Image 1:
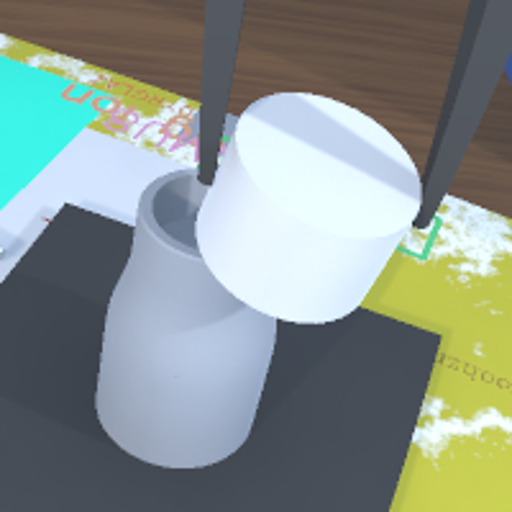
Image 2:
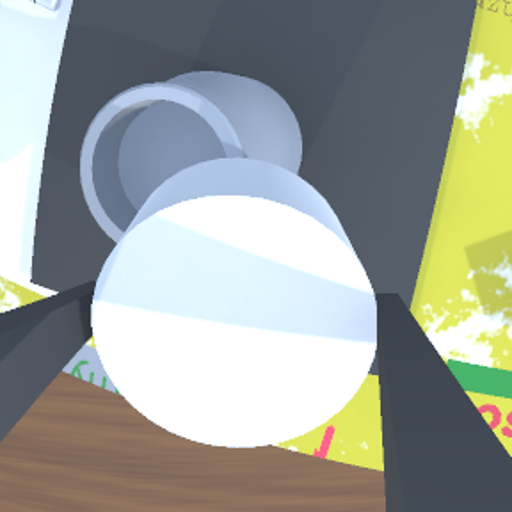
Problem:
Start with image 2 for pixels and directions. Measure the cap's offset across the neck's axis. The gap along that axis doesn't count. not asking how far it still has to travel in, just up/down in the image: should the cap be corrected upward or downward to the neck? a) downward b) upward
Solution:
b

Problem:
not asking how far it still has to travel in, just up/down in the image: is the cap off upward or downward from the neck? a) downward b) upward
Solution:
a

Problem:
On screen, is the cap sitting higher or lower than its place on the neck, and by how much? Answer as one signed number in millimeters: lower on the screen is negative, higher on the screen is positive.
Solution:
-17.8 mm

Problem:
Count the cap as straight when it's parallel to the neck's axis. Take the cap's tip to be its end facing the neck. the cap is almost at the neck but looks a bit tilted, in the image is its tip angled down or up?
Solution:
its tip is angled up.

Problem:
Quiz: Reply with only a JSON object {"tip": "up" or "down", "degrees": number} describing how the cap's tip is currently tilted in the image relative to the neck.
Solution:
{"tip": "up", "degrees": 5}

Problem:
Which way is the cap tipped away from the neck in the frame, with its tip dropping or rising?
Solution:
rising

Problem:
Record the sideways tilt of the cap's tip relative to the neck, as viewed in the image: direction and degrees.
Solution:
Left, 10°

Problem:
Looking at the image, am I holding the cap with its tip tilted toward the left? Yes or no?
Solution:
Yes

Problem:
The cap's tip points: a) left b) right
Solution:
a

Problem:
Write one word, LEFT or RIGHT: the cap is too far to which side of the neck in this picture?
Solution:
RIGHT

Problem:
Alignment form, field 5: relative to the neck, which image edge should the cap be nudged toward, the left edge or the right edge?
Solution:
Left edge

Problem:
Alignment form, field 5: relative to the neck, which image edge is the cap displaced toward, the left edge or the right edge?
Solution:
Right edge
